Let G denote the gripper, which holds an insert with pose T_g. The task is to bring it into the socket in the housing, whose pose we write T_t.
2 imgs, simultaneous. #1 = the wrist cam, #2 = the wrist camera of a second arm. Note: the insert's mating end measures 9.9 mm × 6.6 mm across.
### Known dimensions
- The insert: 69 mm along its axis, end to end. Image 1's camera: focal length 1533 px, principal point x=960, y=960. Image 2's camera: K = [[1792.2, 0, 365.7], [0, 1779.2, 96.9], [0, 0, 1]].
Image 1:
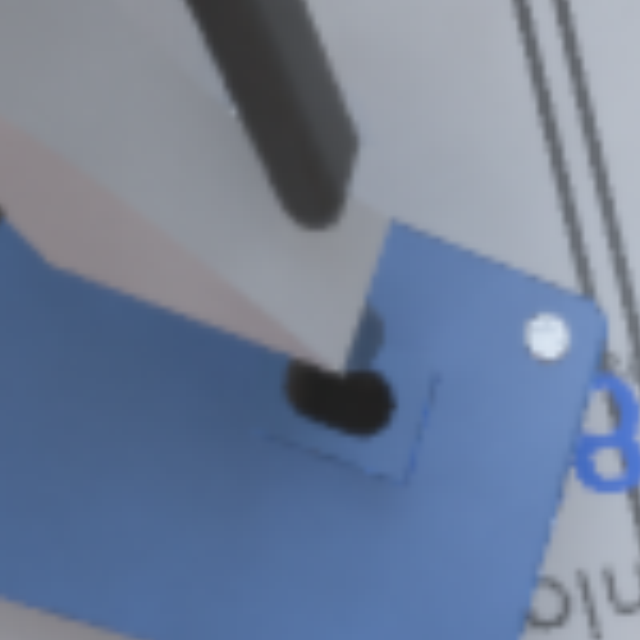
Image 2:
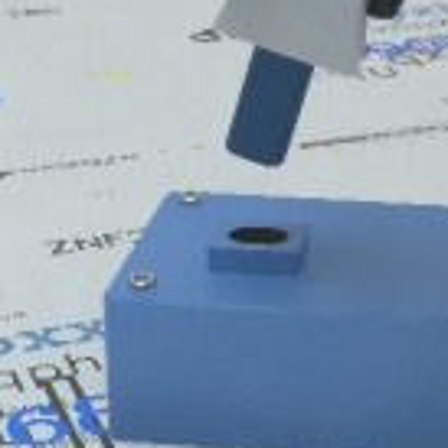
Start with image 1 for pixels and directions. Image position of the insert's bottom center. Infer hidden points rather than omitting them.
x=329, y=327
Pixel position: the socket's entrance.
x=340, y=394
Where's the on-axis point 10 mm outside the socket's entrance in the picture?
x=327, y=376
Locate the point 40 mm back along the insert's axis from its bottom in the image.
x=58, y=114
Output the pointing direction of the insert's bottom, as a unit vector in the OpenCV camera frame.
[0.00, -0.09, 1.00]
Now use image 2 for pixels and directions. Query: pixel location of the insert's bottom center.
x=254, y=154
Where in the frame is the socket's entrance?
x=258, y=235
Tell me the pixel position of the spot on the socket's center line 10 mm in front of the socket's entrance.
x=258, y=178
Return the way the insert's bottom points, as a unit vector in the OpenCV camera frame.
[-0.29, 0.89, 0.35]
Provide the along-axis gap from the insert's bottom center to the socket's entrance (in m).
0.0154 m
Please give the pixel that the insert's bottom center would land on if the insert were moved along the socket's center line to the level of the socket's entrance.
x=255, y=243
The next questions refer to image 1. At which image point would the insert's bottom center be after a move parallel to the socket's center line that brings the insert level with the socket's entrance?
x=349, y=360
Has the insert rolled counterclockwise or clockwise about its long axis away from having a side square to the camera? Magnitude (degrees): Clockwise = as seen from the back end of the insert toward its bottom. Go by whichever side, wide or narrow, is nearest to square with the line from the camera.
counterclockwise, 18°
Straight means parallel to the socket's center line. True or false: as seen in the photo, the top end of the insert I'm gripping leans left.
True
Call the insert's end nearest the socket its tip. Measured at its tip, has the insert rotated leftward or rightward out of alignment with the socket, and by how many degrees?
Rightward, 15°
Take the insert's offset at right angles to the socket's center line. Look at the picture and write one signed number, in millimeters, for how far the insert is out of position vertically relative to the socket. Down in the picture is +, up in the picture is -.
-3.1 mm
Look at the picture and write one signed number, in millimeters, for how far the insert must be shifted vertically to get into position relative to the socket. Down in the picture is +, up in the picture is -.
+3.1 mm
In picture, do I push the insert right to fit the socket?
No
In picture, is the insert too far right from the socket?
Yes
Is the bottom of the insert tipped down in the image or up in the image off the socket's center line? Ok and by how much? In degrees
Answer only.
down, 6°
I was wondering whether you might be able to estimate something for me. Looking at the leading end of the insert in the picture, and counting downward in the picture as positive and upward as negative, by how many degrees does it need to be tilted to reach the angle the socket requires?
-6°
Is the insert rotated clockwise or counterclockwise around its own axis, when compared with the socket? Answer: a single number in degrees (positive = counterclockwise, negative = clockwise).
-3
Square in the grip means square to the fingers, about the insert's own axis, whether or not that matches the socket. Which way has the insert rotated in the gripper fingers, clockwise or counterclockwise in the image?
Clockwise
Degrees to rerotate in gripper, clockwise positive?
-20°
